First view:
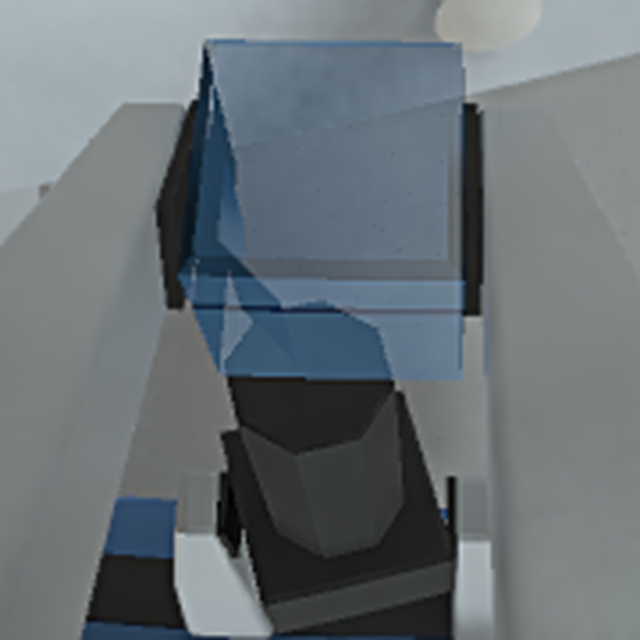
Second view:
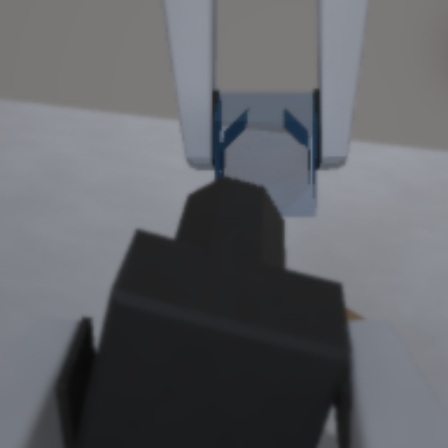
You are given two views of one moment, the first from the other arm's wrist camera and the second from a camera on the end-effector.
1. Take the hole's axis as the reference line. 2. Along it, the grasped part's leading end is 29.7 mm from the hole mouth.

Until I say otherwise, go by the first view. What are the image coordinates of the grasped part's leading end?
(308, 373)
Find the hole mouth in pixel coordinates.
(343, 270)
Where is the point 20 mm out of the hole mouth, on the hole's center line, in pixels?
(355, 344)
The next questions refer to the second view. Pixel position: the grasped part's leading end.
(231, 225)
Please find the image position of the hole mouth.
(265, 169)
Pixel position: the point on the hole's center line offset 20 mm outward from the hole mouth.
(264, 205)
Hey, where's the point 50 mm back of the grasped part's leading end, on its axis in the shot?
(211, 358)
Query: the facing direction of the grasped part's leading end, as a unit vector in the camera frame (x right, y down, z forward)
[-0.02, -0.22, 0.97]
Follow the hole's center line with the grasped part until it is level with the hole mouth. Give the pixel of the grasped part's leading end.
(238, 169)
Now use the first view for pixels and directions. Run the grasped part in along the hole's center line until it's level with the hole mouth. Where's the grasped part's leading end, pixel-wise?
(281, 269)
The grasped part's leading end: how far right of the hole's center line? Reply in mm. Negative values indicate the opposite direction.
-5.6
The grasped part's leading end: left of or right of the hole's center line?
left
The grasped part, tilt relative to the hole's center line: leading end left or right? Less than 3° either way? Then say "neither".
neither
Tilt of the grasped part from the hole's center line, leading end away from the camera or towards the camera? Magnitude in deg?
away, 3.0°
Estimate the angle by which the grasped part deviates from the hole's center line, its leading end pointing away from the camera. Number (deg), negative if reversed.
3.0
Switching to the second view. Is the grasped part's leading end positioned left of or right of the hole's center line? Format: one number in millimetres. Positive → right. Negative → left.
-5.7
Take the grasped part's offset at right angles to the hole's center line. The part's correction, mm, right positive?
5.7 mm
